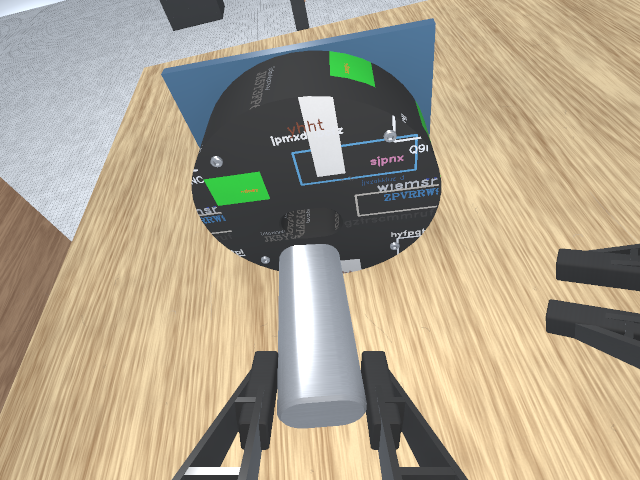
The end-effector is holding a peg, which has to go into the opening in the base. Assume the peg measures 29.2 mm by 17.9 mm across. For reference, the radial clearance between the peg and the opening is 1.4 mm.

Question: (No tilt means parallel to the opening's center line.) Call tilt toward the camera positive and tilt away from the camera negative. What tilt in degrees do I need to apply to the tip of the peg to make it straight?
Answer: +14°

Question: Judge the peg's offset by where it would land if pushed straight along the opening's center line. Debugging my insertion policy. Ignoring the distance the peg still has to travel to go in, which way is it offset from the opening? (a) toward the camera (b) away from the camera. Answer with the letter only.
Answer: a

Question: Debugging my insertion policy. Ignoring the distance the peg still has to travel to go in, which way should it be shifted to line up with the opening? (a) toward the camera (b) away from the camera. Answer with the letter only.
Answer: b

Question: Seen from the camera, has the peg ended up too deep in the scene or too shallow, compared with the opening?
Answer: Too shallow

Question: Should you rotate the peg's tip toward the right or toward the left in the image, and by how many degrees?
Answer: Toward the right, 4°

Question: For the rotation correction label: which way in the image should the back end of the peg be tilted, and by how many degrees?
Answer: Left, 4°

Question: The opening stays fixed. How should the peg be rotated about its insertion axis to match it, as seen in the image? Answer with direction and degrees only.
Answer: counterclockwise 10 degrees
